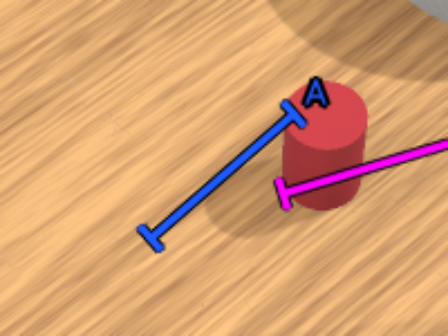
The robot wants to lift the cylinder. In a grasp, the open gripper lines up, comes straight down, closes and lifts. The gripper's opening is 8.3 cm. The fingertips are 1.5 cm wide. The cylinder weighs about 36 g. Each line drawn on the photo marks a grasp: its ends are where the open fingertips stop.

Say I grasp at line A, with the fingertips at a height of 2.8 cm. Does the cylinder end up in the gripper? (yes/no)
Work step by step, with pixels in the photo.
Open fingertips: [150, 238] and [293, 114]
Way in: a finger hits the cylinder at [308, 97].
Answer: no
